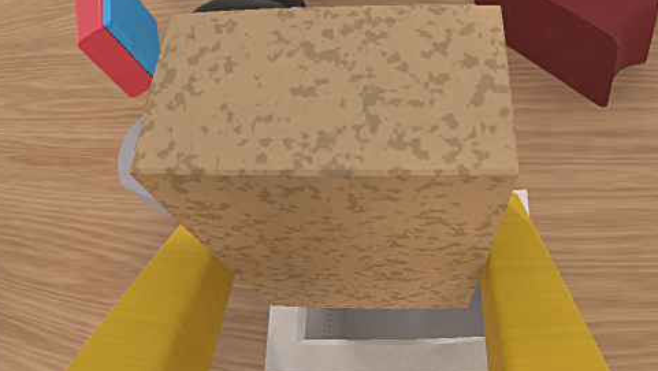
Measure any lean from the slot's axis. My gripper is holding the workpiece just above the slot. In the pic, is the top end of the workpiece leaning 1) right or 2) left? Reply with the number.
1

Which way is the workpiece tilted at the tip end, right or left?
Left

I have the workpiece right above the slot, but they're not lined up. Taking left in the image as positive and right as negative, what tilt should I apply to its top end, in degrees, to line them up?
9°

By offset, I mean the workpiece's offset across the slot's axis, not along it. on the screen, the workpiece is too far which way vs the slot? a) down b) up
b

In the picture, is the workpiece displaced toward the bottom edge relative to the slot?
No

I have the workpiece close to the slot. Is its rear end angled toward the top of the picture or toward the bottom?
Bottom

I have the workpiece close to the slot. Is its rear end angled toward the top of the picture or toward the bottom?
Bottom

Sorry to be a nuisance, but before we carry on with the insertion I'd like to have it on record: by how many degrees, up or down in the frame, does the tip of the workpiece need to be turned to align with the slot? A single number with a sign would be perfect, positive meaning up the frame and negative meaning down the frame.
-3°

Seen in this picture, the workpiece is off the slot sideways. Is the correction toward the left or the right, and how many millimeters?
Toward the right, 3 mm

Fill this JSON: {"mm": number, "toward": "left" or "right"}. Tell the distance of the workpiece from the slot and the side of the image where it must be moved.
{"mm": 3, "toward": "right"}

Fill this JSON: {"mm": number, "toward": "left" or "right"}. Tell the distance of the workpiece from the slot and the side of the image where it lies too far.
{"mm": 3, "toward": "left"}
